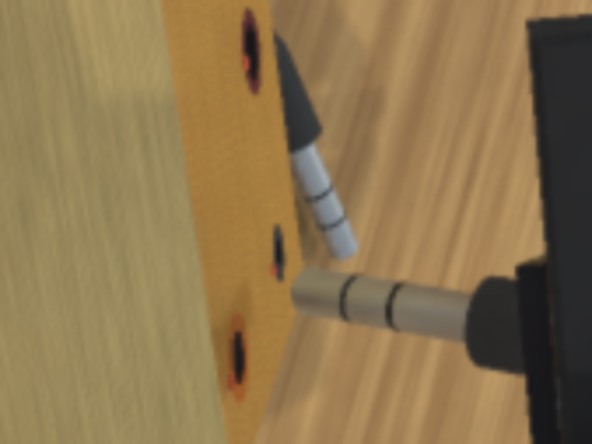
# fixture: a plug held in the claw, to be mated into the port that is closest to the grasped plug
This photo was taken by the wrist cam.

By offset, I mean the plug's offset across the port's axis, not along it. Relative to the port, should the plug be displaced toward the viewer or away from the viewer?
Toward the viewer
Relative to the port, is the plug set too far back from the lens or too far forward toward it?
Too far back from the lens, 8 mm.
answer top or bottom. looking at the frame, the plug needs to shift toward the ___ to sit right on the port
bottom
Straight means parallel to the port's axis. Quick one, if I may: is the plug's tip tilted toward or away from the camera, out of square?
Away
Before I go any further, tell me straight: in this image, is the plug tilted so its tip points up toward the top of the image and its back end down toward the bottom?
Yes
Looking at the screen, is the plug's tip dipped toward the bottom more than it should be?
No
